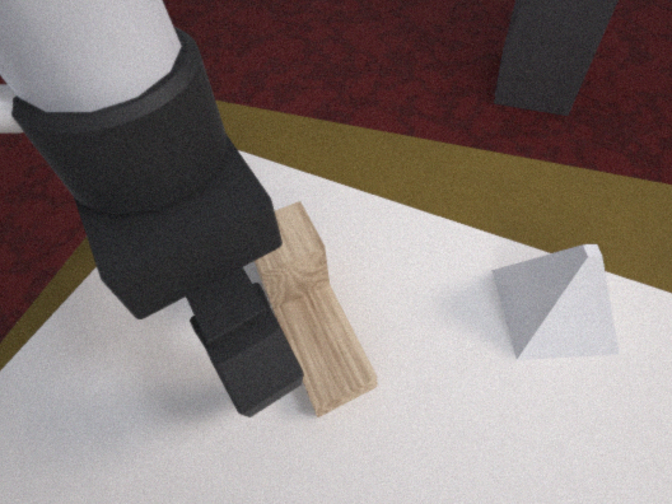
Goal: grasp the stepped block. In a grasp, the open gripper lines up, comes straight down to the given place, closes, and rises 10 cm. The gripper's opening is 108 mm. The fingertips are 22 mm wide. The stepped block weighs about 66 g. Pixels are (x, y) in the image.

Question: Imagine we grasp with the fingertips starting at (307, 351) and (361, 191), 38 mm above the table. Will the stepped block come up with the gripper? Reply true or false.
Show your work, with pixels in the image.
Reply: Way in: clear.
The fingers overlap it by 21 mm from their tips.
They only catch its edge, so the first finger pushes it aside.
Answer: false
